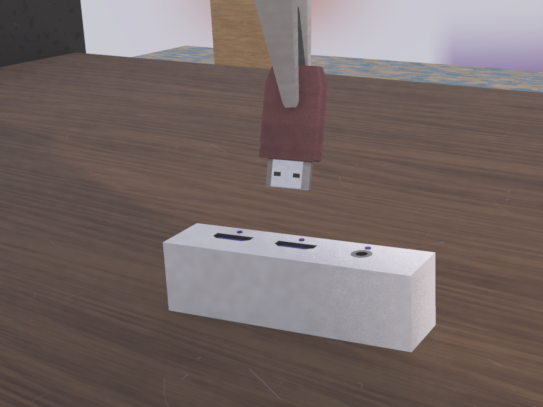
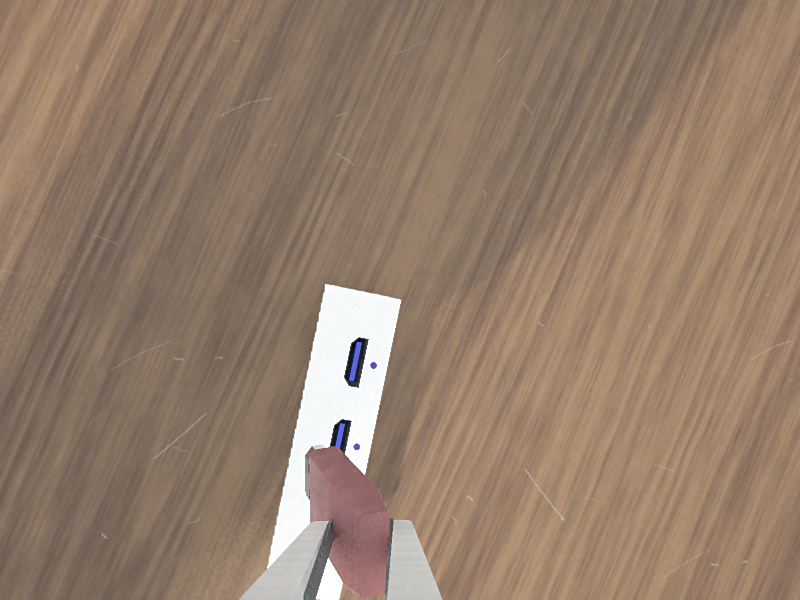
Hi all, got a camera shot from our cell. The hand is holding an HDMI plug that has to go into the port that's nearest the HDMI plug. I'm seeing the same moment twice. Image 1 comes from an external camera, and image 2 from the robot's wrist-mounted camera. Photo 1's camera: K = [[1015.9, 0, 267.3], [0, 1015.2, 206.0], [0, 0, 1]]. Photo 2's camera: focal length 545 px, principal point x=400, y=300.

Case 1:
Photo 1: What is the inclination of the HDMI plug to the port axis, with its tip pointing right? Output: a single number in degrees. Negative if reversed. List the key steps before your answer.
Tip at x=287, y=188
20 mm back along its center line: x=292, y=125
If it were straight, that would be at x=284, y=126
The difference has a component of 8.8 px right
At about 3.21 px/mm, that's 8.8 / 3.21 = 2.7 mm
Its rear end leans asin(2.7 / 20) = 8° that way, so its tip points left
Answer: -8
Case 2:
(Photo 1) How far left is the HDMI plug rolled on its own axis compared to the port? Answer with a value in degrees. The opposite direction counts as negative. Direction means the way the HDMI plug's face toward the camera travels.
-13
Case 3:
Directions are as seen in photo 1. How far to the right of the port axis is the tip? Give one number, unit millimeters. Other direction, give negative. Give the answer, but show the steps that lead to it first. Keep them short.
Tip at x=287, y=188, port at x=294, y=245
Gap along the axis ≈ 21.4 mm
Pushed straight in, it lands at x=290, y=252
Its miss has a component of 4.4 px left
Scale that way ≈ 3.09 px/mm
Offset = 4.4 / 3.09 = 1.4 mm
Answer: -1.4
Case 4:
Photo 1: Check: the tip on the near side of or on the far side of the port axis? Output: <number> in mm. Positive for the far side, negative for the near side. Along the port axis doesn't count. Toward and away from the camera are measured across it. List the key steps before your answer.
Photo 1: tip at x=287, y=188, port at x=294, y=245
Photo 2: tip at x=313, y=473, port at x=338, y=443
Let g be the gap along the axis, d the offset away from photo 1's camera, and s the offset to the right in photo 1
s ≈ -1.4 mm
In photo 1 it looks 18.0 mm out along the axis: 0.94 g + 0.33 d = 18.0
In photo 2 it looks -6.7 mm across the axis (right is positive): 0.98 d + 0.19 s = -6.7
Solving: g = 21.5 mm, d = -6.6 mm
Answer: -6.6
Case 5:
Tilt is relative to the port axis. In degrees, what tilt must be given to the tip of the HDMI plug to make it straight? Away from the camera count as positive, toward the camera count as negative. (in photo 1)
+15°
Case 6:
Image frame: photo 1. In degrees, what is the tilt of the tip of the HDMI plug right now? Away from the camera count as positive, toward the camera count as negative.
-15°
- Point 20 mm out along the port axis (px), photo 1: x=291, y=186
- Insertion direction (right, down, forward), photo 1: [0.05, 0.95, 0.30]
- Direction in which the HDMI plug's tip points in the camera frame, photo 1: [-0.09, 1.00, 0.03]
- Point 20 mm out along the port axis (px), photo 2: x=341, y=467
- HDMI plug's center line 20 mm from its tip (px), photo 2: x=340, y=509
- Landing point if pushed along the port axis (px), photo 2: x=314, y=446
